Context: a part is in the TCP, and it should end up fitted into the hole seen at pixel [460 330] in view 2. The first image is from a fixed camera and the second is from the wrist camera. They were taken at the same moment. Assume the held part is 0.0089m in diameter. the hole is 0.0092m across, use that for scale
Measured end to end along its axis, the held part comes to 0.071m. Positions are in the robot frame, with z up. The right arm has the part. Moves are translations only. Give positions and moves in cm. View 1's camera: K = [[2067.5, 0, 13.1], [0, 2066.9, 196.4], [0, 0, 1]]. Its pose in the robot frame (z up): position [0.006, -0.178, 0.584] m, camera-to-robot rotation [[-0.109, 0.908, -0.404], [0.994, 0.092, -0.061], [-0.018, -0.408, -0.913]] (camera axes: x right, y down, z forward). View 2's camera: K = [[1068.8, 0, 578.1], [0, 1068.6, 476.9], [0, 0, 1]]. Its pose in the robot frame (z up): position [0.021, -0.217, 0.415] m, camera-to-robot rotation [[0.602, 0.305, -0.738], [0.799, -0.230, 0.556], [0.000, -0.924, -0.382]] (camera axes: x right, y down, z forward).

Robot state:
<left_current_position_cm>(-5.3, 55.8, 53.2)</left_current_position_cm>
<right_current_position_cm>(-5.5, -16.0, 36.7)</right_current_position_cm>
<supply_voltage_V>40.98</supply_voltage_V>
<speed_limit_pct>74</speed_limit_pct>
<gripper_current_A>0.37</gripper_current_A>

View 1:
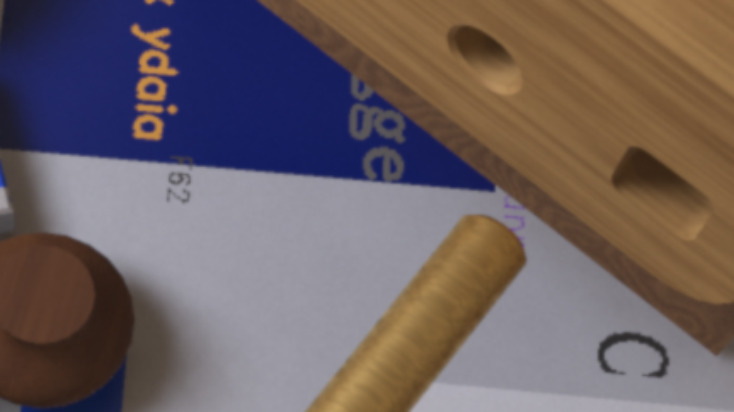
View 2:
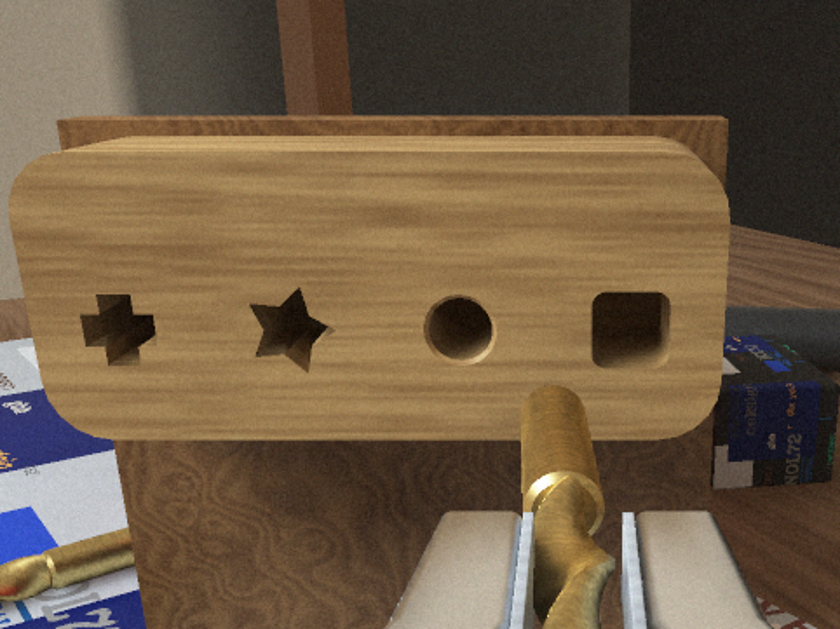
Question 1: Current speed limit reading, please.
74%

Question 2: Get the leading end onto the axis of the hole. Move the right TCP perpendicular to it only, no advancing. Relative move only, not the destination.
(-0.8, -1.1, 0.8)

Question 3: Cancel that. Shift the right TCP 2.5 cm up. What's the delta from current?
(0.0, 0.0, 2.5)
